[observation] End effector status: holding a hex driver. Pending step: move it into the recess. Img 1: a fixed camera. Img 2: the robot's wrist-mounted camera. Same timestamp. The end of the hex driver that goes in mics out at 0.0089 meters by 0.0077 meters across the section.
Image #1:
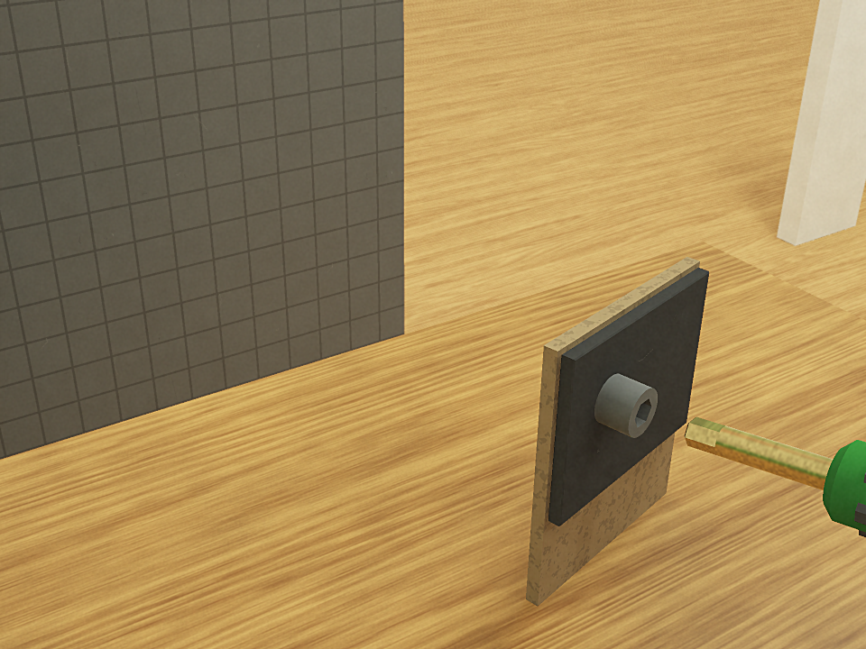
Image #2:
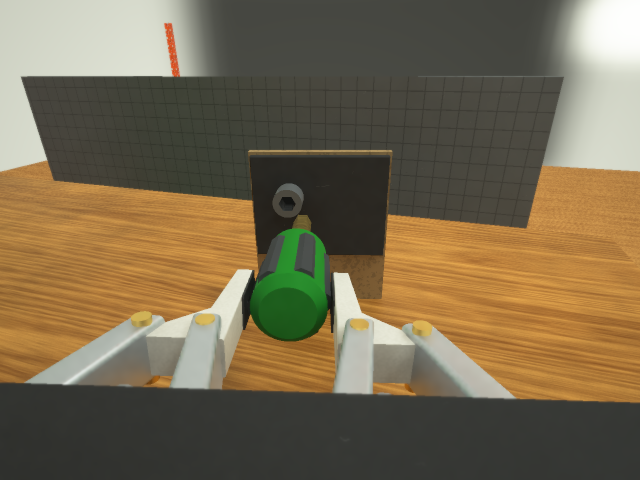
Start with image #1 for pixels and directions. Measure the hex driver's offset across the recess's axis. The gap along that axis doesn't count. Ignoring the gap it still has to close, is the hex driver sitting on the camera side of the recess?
No
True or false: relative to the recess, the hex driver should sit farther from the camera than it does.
False
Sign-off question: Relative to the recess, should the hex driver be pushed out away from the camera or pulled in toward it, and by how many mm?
In toward the camera, 10.6 mm
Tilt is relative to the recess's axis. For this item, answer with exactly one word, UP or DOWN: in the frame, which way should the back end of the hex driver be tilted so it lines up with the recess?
DOWN
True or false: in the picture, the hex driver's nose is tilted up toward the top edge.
False
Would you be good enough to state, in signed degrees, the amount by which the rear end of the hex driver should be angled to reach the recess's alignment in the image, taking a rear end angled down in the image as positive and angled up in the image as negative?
+6°
